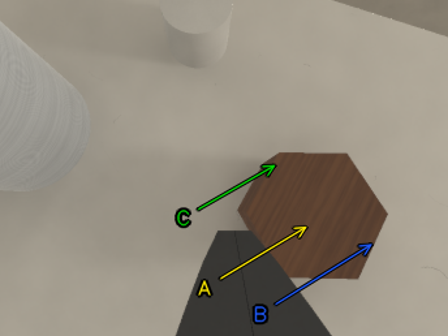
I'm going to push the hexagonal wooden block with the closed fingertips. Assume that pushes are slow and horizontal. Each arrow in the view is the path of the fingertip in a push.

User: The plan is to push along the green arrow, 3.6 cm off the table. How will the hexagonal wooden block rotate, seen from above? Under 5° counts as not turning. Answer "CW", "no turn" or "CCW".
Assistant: CW
